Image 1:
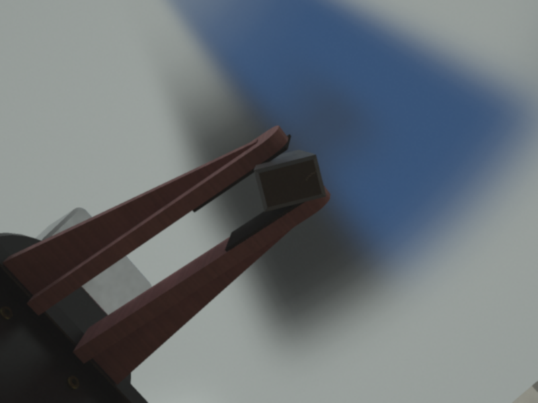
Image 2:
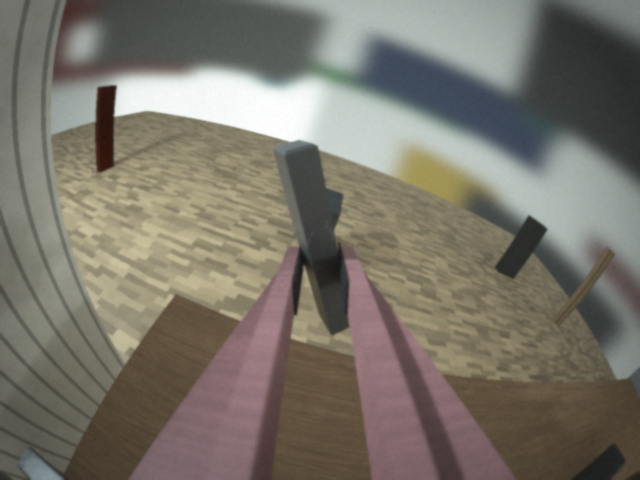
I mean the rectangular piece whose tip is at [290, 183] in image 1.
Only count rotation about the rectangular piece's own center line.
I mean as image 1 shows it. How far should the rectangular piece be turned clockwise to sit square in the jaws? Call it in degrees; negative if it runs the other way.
-23
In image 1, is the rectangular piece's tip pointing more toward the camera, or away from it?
toward
